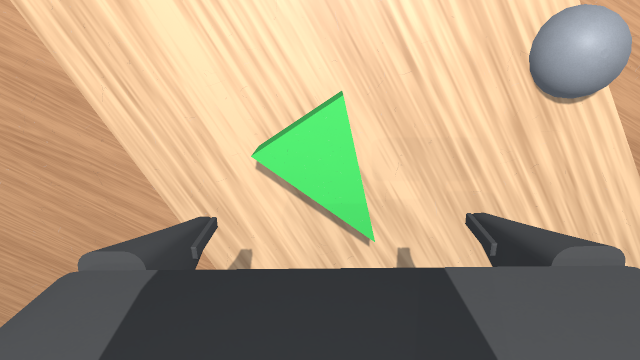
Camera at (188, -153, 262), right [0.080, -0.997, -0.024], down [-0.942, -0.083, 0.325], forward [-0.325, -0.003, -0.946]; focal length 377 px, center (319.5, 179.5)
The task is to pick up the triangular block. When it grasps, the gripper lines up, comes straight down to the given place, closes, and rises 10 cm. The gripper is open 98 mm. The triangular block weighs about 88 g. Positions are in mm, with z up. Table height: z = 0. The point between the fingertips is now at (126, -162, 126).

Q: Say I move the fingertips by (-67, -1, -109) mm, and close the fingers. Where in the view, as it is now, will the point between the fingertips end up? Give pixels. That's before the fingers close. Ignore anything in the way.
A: (328, 240)

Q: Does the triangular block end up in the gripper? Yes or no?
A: No

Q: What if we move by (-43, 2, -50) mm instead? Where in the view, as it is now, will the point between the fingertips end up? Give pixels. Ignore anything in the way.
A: (326, 250)

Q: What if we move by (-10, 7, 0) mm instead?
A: (319, 240)
